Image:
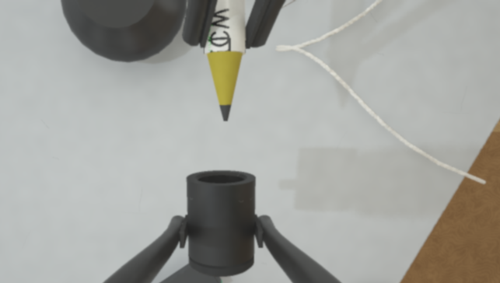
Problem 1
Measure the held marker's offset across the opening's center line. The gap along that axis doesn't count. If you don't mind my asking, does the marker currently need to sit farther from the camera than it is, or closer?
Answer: farther

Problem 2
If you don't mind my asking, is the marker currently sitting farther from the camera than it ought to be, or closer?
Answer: closer

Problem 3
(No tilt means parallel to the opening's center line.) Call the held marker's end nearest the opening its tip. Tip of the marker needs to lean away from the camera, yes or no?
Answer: Yes

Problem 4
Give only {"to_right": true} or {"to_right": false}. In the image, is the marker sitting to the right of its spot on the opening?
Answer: {"to_right": true}

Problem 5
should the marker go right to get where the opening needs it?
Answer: no
